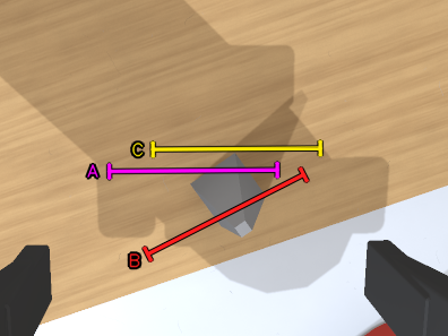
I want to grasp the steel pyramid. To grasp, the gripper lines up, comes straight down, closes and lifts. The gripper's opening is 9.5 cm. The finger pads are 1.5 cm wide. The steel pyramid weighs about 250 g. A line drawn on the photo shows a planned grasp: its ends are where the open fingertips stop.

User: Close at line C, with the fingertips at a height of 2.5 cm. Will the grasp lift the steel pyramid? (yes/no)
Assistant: no
